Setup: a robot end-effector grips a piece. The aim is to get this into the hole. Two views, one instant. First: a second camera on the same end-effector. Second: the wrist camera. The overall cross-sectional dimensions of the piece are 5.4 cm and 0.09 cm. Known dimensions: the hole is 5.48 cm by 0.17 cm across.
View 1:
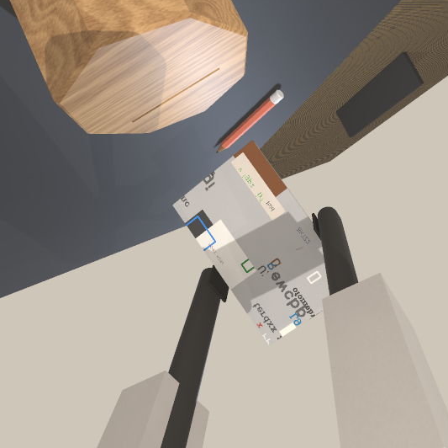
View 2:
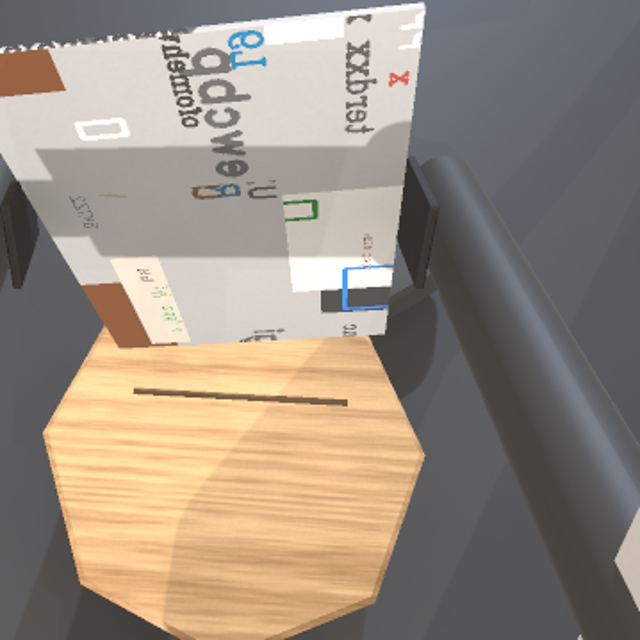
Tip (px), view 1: [211, 173]
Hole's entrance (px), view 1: [174, 95]
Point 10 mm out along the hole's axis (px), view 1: [182, 112]
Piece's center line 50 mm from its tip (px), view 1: [269, 255]
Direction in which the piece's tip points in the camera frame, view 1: [-0.58, -0.81, 0.09]
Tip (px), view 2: [249, 340]
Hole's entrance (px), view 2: [240, 396]
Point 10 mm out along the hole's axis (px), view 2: [241, 385]
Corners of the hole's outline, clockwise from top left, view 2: [136, 387], [345, 399], [345, 406], [135, 394]
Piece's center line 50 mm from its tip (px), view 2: [217, 206]
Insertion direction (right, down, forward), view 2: [0.00, 0.48, 0.88]
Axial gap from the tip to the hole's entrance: 46 mm
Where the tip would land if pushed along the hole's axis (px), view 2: [239, 401]
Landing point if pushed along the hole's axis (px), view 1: [173, 95]
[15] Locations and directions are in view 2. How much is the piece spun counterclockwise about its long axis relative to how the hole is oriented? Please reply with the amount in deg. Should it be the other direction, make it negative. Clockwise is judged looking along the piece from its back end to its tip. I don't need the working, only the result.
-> 3
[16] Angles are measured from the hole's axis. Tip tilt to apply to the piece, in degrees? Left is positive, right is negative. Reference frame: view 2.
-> +9°
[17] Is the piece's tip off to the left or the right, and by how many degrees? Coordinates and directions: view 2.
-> The right, 9°
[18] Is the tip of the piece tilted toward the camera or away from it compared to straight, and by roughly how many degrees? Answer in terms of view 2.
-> Toward the camera, 2°
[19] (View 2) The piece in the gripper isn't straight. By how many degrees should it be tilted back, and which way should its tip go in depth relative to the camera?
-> 2°, tip away from the camera
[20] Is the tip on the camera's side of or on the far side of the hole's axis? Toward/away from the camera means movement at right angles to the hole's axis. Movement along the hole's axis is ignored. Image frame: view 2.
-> Camera's side
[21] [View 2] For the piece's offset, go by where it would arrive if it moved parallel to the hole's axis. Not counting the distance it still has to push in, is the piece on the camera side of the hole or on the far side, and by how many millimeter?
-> On the camera side, 1 mm.
